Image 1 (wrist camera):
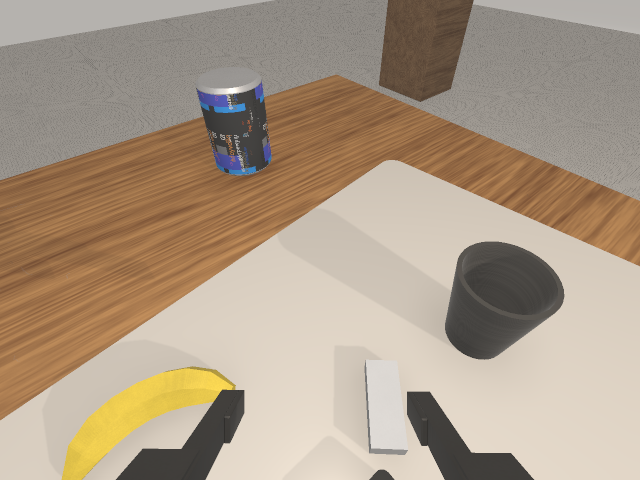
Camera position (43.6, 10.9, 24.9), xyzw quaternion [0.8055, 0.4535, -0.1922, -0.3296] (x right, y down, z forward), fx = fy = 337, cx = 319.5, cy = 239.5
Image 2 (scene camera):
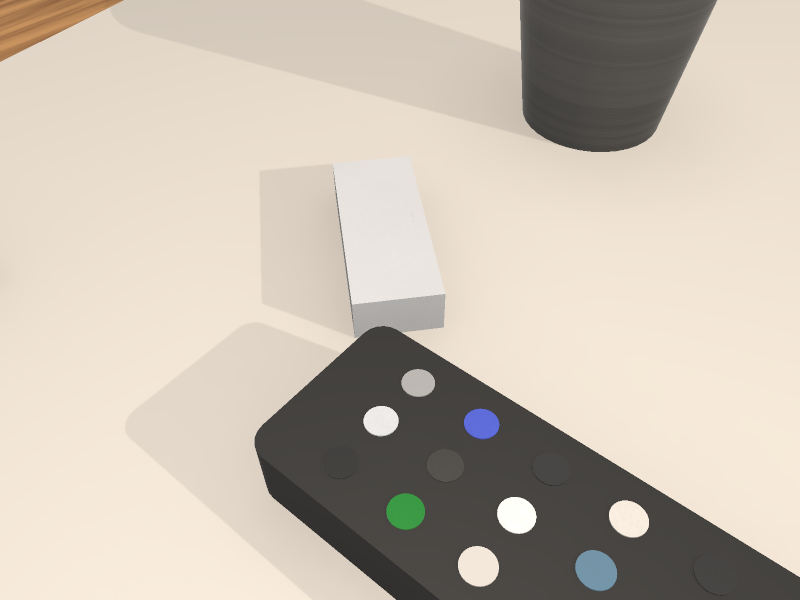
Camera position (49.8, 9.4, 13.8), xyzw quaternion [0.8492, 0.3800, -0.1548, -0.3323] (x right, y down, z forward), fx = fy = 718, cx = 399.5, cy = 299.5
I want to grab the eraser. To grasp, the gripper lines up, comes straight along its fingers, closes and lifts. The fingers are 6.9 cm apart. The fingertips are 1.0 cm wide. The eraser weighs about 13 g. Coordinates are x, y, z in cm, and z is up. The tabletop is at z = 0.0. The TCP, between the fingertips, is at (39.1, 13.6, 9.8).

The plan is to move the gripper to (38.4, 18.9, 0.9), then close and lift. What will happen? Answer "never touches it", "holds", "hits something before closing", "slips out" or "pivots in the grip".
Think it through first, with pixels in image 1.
Open fingertips: (334, 397) and (435, 398)
Their height above the table: 0.9 cm
Way in: clear.
The fingers overlap it by 0.9 cm from their tips.
Width at the pads: 2.2 cm
Once gripped, the pads press on it head-on.
Weight: about 13 g
Center of mass: (384, 404)
The pads can hold that.
Answer: holds

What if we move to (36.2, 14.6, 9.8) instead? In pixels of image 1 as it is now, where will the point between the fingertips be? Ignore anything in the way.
(310, 338)

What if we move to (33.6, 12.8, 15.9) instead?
(232, 229)
